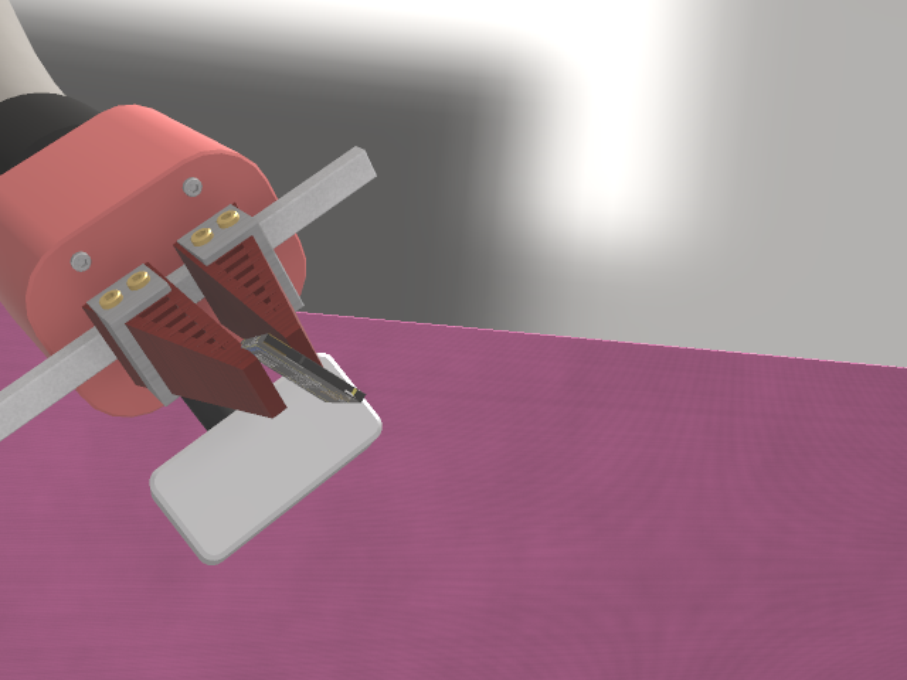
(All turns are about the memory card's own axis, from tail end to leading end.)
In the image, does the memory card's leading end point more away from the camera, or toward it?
toward
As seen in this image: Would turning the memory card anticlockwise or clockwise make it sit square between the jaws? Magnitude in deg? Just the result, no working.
clockwise, 22 deg
